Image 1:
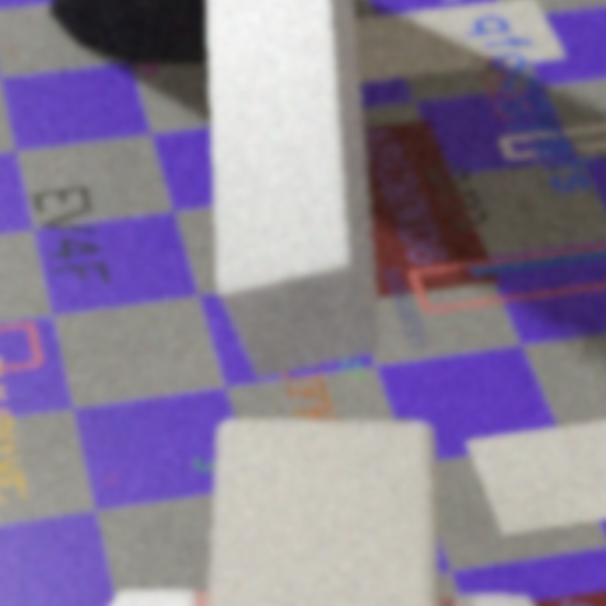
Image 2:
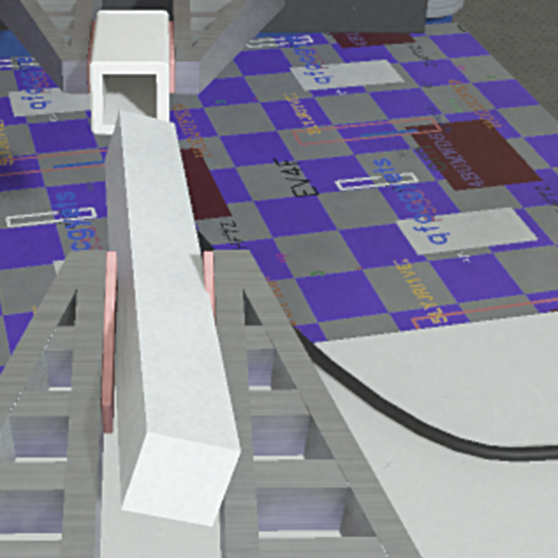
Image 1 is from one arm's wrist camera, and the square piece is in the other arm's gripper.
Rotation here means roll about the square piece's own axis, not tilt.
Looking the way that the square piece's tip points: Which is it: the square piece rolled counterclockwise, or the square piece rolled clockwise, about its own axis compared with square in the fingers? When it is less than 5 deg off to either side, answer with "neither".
clockwise
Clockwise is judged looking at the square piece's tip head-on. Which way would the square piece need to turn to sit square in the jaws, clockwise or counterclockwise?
clockwise
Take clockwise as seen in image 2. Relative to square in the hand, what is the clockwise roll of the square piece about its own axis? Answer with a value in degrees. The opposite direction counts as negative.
16
